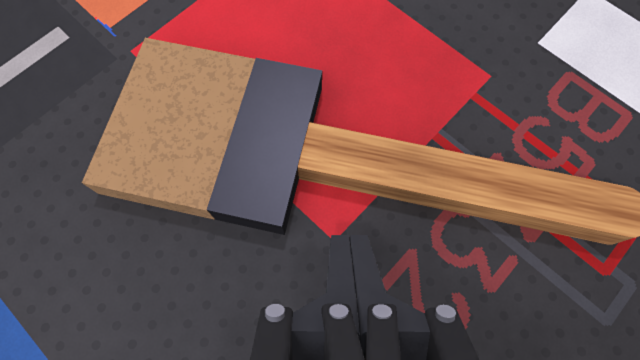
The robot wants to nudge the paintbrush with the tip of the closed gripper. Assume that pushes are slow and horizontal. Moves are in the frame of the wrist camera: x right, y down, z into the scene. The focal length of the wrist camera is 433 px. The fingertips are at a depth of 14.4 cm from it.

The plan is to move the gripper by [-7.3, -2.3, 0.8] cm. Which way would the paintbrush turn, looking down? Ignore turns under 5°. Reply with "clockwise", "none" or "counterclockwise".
none

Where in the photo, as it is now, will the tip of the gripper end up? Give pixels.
[138, 194]
